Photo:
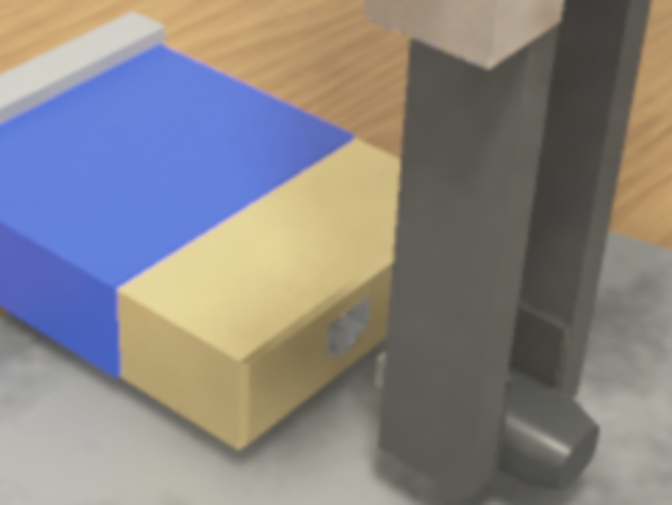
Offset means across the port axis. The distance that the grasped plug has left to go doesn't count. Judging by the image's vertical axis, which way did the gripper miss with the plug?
Down
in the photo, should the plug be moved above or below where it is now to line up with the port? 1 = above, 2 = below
1
